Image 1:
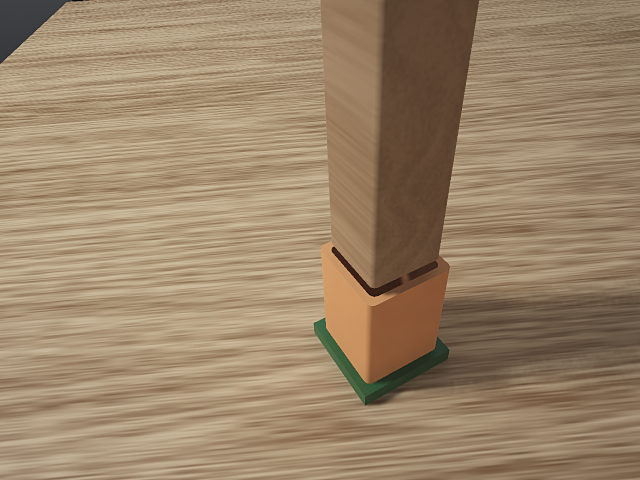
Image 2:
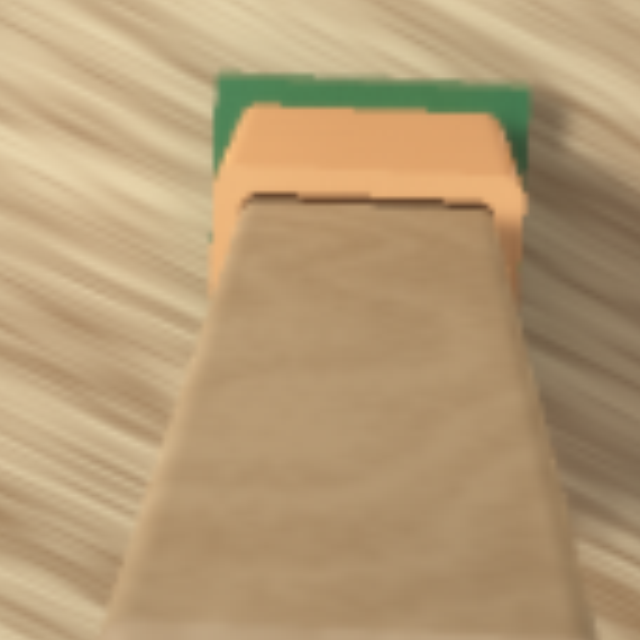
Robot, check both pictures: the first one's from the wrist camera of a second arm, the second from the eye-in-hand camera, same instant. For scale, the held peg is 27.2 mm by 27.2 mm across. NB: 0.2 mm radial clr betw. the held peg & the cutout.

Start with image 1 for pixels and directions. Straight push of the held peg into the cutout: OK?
Yes. It's lined up and straight, so push it straight in.
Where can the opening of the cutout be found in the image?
[383, 256]
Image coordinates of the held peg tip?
[383, 251]
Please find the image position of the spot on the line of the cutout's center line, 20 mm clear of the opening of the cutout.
[385, 212]
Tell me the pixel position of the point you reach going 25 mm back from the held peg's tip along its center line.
[386, 193]
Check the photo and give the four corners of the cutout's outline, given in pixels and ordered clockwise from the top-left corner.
[328, 248], [392, 221], [440, 265], [372, 298]
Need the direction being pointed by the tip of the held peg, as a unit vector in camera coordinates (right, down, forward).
[0.05, 0.74, 0.67]
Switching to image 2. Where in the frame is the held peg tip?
[363, 328]
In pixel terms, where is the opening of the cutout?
[363, 323]
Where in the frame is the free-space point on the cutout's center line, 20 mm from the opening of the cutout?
[361, 370]
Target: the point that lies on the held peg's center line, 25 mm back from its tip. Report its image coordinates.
[360, 390]
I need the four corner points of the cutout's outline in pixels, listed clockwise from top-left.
[239, 191], [497, 201], [484, 451], [233, 441]
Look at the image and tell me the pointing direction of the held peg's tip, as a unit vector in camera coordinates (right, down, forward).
[0.03, -0.25, 0.97]
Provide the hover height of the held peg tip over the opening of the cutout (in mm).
2.5
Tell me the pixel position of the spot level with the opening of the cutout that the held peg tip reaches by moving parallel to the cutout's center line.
[363, 323]
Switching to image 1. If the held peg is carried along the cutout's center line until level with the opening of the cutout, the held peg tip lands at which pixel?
[383, 256]
